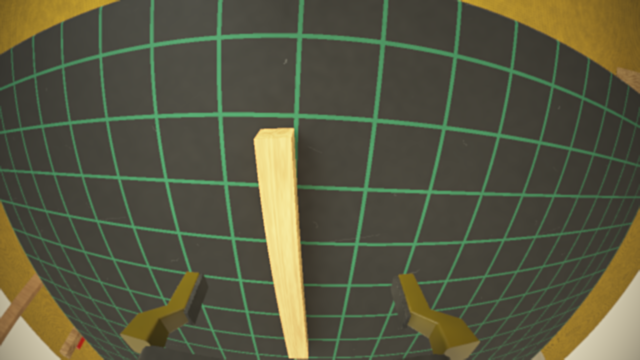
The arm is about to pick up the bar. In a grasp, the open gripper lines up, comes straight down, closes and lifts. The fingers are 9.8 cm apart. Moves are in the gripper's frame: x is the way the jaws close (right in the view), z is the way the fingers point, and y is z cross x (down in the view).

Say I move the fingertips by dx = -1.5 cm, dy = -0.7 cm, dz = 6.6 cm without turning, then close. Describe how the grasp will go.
It's held firmly, and lifts cleanly.

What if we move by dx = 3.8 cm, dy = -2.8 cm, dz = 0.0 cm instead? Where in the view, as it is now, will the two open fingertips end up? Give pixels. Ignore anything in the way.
(268, 243) and (470, 235)

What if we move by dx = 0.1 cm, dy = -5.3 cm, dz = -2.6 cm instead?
(154, 228) and (437, 230)

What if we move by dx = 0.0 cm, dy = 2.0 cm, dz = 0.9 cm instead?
(219, 291) and (382, 293)

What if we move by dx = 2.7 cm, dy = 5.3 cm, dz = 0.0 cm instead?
(267, 335) and (415, 329)
